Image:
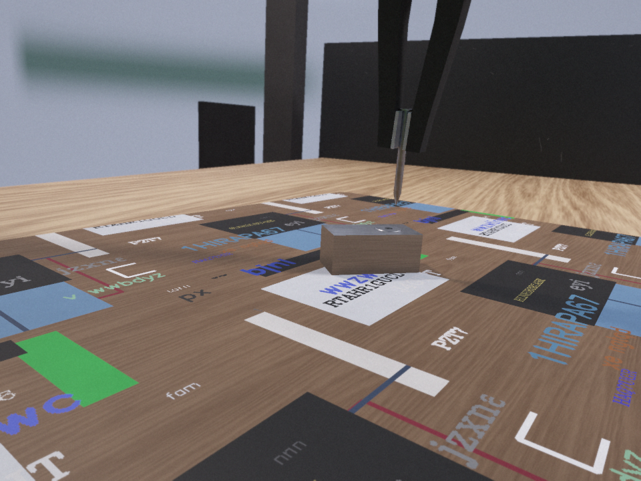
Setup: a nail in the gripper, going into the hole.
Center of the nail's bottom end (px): (395, 204)
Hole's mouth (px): (388, 228)
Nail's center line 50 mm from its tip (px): (404, 130)
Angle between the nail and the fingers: 3°
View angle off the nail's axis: 78°
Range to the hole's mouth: 33.3 cm
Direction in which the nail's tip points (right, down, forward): [-0.06, 0.95, 0.29]
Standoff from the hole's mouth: 16.9 mm
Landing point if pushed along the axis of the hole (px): (393, 228)
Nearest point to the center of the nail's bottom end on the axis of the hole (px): (390, 204)
